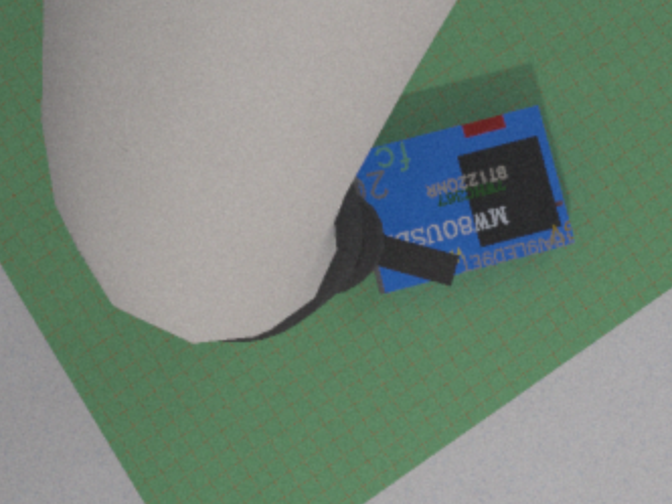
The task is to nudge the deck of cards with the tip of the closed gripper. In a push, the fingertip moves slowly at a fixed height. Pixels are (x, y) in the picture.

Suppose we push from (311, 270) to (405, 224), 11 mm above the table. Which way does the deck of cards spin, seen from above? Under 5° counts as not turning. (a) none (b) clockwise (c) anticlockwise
a
